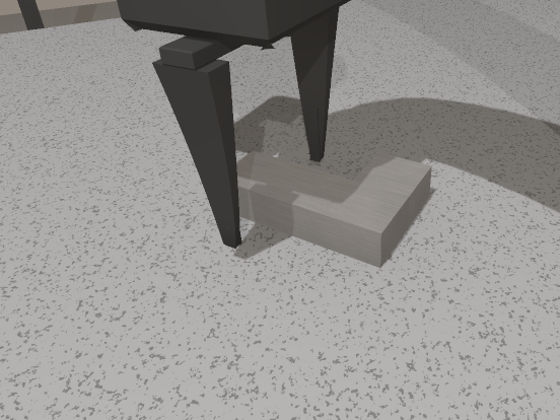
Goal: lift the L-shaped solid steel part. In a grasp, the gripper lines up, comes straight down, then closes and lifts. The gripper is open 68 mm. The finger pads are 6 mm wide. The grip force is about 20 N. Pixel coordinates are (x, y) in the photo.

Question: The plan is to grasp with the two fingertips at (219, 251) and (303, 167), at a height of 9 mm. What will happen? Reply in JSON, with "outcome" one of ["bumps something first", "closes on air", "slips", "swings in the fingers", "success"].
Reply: {"outcome": "success"}
